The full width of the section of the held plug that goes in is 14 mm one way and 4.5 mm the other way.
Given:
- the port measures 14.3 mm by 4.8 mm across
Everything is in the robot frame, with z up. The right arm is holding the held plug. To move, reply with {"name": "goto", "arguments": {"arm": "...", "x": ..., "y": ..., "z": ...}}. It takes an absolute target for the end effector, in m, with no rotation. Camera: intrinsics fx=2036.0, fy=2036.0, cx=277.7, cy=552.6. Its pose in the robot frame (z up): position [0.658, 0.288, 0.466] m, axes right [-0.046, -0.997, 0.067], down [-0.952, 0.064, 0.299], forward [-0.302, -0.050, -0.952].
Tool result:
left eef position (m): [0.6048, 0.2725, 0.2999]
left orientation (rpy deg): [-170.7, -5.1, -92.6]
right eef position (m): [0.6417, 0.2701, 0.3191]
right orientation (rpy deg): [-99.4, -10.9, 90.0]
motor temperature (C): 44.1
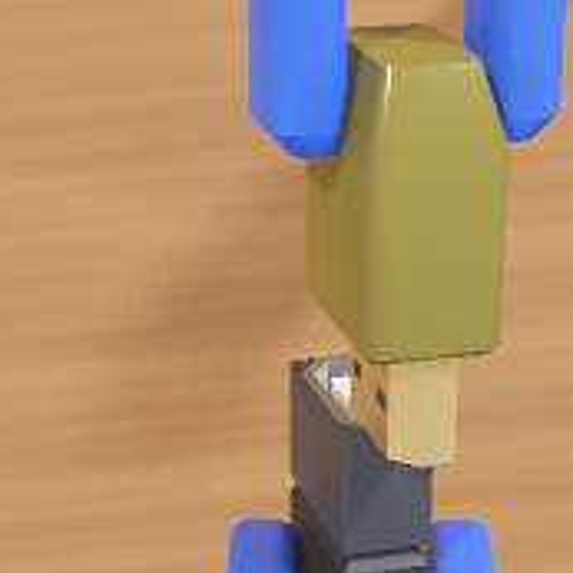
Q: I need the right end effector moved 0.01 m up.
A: {"name": "goto", "arguments": {"arm": "right", "x": 0.6417, "y": 0.2701, "z": 0.3291}}
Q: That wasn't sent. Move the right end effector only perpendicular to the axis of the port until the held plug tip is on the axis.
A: {"name": "goto", "arguments": {"arm": "right", "x": 0.6431, "y": 0.2720, "z": 0.3107}}
